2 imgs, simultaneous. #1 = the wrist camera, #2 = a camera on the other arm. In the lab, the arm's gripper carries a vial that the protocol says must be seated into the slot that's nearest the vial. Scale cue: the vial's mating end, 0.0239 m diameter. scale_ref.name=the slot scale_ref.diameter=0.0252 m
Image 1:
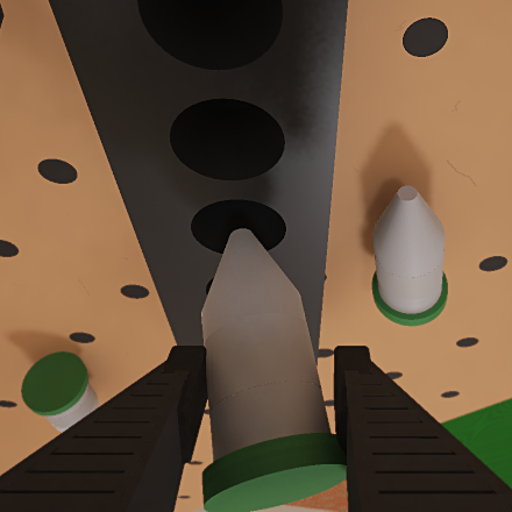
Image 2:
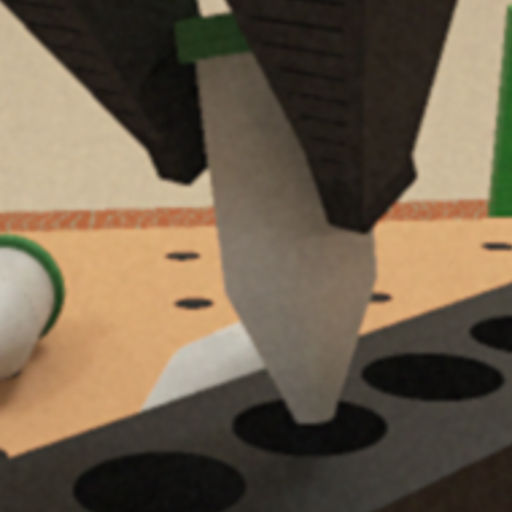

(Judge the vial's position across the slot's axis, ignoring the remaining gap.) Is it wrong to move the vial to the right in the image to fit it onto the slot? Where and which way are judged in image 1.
Yes
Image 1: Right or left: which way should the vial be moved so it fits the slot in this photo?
left
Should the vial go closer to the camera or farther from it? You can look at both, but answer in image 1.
Closer
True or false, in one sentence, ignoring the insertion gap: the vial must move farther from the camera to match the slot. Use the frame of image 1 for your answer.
False, it must not move farther from the camera.
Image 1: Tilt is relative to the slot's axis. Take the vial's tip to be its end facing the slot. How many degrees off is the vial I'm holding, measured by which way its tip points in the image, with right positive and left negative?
-10°
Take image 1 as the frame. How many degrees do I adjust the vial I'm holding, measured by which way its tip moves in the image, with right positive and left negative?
10°
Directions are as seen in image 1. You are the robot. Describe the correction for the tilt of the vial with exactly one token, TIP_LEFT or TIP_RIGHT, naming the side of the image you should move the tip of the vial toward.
TIP_RIGHT
